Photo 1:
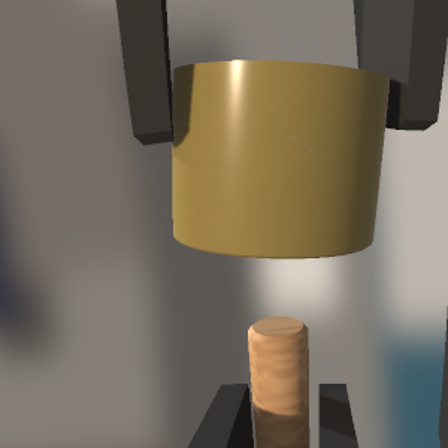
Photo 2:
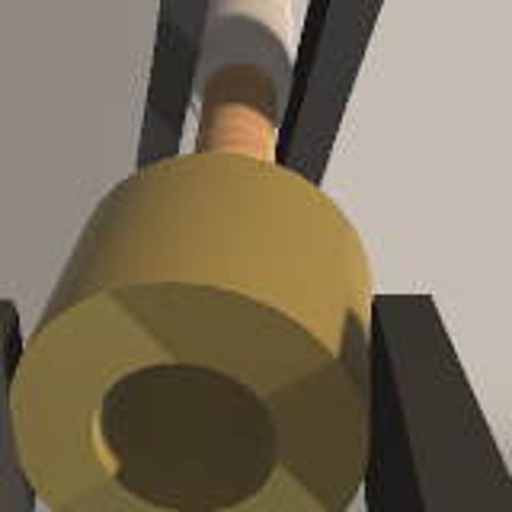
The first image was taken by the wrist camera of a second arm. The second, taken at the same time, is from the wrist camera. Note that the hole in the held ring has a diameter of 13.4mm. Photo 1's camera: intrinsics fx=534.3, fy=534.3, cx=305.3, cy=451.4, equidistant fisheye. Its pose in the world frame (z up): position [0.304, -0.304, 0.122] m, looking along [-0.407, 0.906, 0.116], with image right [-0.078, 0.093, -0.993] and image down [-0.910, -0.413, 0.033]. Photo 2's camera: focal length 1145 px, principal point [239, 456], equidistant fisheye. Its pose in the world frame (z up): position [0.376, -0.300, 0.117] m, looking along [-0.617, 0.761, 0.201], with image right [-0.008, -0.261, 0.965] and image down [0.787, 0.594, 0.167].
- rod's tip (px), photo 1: [277, 326]
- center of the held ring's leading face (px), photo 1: [273, 233]
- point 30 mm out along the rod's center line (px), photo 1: [270, 95]
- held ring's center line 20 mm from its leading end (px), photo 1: [281, 82]
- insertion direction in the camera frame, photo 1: [0.01, 0.80, 0.60]
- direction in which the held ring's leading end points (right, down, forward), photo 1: [-0.06, 0.81, 0.59]
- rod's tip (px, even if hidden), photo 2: [231, 189]
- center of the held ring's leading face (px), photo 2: [221, 289]
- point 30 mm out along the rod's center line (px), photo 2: [214, 367]
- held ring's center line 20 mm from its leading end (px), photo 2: [188, 428]
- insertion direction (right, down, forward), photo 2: [0.03, -0.62, 0.78]
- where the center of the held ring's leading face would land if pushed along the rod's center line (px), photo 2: [227, 227]
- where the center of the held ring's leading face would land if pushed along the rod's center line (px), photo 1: [276, 314]

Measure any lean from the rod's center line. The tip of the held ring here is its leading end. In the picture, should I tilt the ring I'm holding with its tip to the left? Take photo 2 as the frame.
Yes

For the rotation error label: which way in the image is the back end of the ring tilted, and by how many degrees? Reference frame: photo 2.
Left, 4°

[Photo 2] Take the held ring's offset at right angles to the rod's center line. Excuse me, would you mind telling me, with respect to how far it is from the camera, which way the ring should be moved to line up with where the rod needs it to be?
Nearer the camera

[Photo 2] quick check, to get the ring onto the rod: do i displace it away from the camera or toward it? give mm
toward the camera, 4.1 mm

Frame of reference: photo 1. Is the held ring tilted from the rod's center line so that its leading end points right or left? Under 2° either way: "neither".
left

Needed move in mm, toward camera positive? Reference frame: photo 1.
4.1 mm
